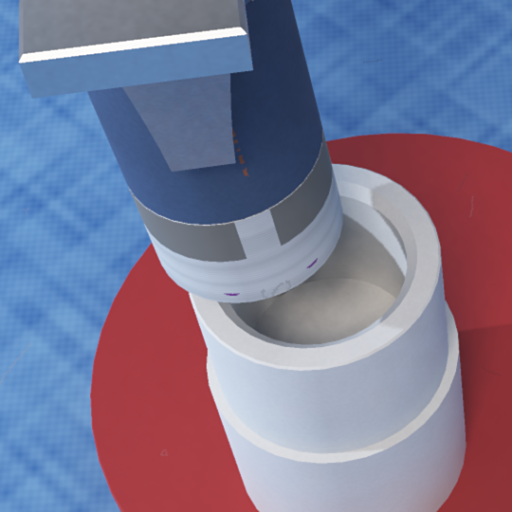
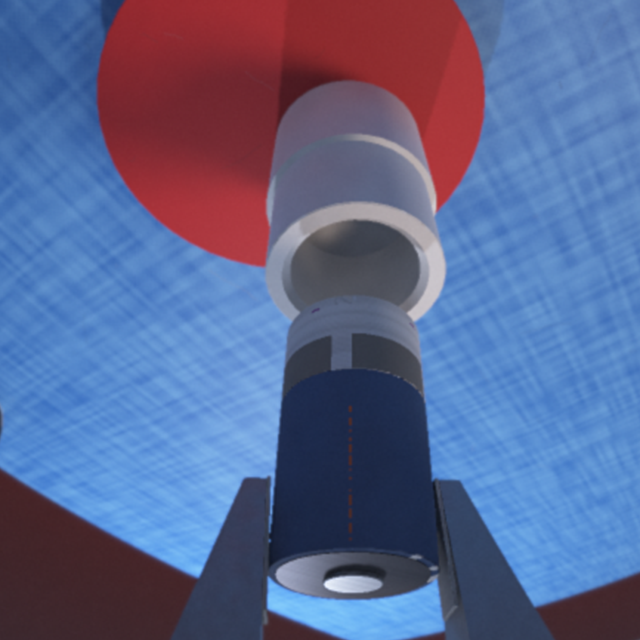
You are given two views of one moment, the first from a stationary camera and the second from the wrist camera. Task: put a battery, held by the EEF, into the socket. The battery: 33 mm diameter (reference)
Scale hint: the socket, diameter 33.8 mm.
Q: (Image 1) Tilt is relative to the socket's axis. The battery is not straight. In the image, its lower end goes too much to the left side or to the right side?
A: right
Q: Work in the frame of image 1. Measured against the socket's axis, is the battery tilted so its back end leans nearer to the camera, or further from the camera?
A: Further
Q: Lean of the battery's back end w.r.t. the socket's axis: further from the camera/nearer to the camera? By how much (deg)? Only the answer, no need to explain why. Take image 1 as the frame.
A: Further, 2°
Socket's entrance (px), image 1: (313, 260)
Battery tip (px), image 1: (249, 226)
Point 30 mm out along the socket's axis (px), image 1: (291, 154)
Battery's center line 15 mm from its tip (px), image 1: (231, 171)
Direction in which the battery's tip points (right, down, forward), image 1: [0.09, 0.60, 0.80]
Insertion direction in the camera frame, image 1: [0.04, 0.58, 0.81]
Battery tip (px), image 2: (353, 340)
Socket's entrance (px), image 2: (355, 278)
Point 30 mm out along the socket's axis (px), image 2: (360, 368)
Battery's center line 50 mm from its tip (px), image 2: (353, 527)
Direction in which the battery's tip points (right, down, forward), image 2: [0.01, -0.67, 0.74]
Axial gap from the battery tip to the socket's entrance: 13 mm
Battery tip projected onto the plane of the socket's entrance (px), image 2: (351, 306)
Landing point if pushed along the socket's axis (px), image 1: (260, 268)
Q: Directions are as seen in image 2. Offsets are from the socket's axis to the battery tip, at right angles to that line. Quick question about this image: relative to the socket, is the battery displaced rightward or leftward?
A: It's displaced leftward.
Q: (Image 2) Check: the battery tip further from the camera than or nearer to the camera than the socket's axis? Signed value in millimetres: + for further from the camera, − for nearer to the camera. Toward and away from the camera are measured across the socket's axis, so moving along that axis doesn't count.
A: 10
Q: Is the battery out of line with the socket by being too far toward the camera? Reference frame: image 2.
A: No
